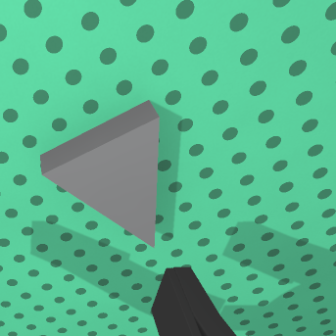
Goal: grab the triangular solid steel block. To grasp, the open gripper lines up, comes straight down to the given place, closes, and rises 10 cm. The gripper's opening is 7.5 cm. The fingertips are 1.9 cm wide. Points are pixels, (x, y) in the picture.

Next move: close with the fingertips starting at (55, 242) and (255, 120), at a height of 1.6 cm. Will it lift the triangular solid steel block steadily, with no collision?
No.
